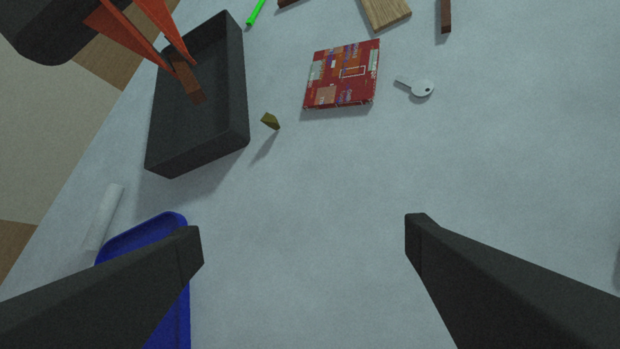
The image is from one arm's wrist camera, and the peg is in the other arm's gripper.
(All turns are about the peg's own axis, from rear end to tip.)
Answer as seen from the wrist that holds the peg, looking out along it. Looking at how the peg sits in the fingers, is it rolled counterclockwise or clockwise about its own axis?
counterclockwise

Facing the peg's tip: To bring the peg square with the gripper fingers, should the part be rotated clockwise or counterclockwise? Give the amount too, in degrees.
counterclockwise, 15°
